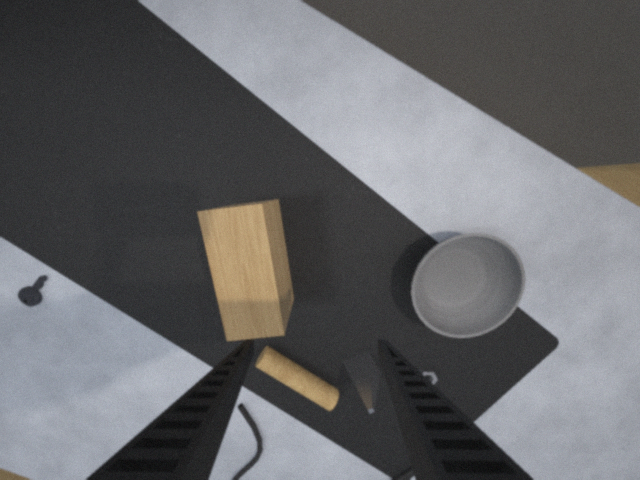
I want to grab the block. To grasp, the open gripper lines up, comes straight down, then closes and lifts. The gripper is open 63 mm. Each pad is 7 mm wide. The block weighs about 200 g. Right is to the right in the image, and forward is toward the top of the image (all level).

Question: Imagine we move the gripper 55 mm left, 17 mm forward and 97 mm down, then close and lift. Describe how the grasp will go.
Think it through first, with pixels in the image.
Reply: Open fingertips: (220, 258) and (291, 258)
Their height above the table: 35 mm
Way in: clear.
The fingers overlap it by 31 mm from their tips.
Width at the pads: 48 mm
Once gripped, the pads press on it about 5° from head-on.
Weight: about 200 g
Center of mass: (255, 263), 6 mm horizontally from the middle of where it's gripped
The pads can hold that.
Answer: It's held firmly, and lifts cleanly.

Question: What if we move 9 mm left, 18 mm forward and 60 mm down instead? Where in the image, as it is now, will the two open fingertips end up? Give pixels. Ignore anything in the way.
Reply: (263, 272) and (348, 271)

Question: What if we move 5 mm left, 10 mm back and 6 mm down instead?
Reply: (249, 354) and (364, 354)

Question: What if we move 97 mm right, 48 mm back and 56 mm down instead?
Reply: (401, 354) and (482, 354)

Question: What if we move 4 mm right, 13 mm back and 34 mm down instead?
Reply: (276, 329) and (371, 329)

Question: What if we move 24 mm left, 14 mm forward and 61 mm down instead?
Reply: (243, 275) and (327, 275)

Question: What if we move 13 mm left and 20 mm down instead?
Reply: (240, 323) and (347, 323)

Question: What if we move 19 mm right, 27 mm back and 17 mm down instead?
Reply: (295, 366) and (400, 366)

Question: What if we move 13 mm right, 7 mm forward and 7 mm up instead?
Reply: (275, 342) and (408, 342)
